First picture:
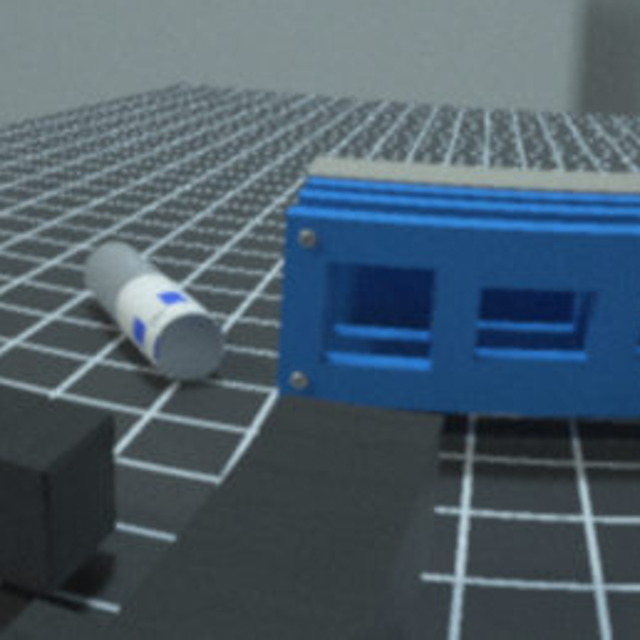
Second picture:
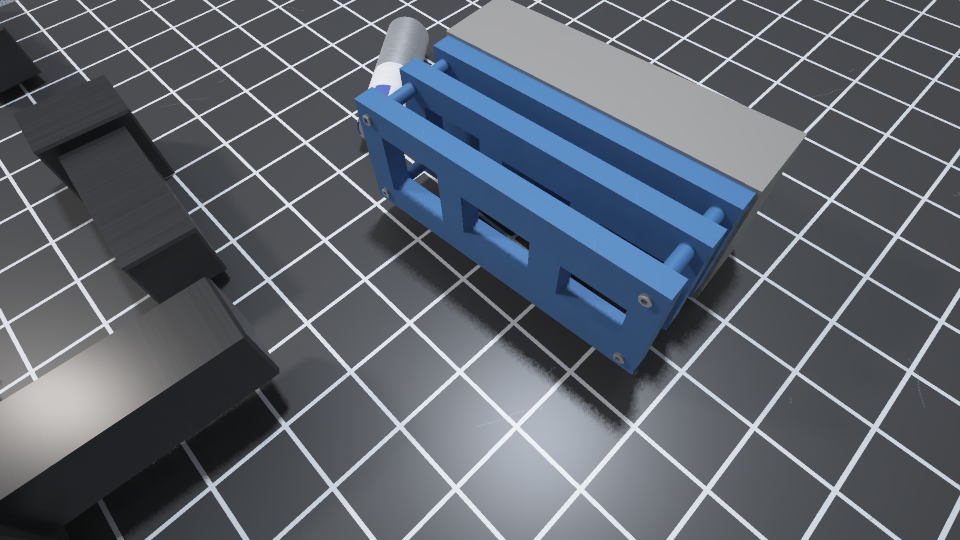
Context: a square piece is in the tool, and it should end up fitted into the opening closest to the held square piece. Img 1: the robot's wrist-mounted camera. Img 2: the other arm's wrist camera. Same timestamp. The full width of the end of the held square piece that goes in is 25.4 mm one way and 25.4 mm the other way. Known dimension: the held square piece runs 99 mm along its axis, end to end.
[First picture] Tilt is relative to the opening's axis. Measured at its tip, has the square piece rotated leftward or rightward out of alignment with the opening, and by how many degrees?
Rightward, 8.6°

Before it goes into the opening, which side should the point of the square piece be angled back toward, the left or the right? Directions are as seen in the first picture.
It should be angled back toward the left.

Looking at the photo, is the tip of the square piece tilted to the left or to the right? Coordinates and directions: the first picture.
To the right.

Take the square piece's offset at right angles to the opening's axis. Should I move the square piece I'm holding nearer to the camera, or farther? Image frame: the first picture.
I should move it nearer.

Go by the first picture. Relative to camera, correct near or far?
Near

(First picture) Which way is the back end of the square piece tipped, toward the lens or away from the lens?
Away from the lens

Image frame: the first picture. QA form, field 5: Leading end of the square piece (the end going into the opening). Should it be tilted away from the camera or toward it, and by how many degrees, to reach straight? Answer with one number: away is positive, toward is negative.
2.1°
